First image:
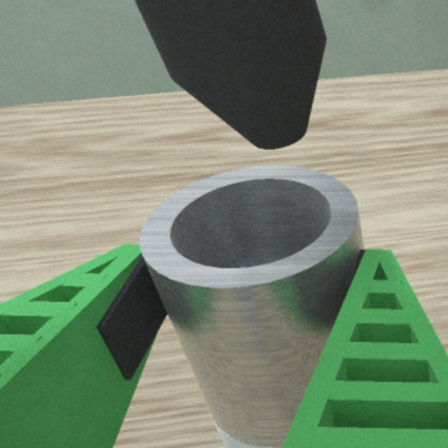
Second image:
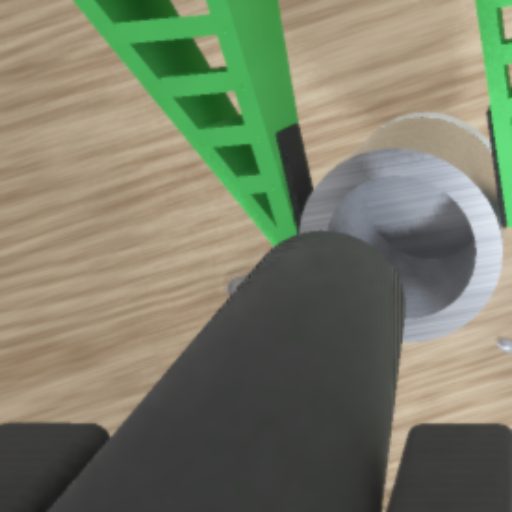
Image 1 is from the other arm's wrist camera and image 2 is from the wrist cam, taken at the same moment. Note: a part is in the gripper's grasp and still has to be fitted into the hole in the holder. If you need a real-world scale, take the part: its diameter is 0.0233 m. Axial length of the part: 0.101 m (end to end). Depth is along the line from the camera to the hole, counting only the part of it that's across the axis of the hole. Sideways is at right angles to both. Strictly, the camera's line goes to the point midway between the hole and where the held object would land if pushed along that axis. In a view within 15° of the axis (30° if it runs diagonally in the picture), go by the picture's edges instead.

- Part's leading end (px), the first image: [279, 134]
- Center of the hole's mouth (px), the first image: [252, 219]
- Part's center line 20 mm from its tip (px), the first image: [233, 12]
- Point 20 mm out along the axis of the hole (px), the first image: [223, 117]
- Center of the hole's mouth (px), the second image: [401, 249]
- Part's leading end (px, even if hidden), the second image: [337, 282]
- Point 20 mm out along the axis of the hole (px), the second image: [385, 283]
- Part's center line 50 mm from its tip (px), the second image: [290, 392]
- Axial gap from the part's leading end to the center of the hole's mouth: 17.1 mm
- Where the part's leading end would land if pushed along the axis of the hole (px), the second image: [356, 254]
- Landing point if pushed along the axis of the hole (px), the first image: [299, 220]

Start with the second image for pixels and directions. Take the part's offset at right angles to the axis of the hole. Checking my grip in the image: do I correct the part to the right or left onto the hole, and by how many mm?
Right, 6.5 mm

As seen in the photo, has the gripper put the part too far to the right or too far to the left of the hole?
It has put it too far to the left.

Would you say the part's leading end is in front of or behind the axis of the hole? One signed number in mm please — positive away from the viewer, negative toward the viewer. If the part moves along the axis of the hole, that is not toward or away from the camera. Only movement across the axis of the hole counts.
5.3

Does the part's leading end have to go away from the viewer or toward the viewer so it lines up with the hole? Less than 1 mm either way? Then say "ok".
Toward

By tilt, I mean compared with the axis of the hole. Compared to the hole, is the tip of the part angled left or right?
Left.

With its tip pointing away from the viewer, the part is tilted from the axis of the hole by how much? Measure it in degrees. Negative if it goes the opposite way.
6

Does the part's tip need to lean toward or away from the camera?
It needs to lean toward the camera.
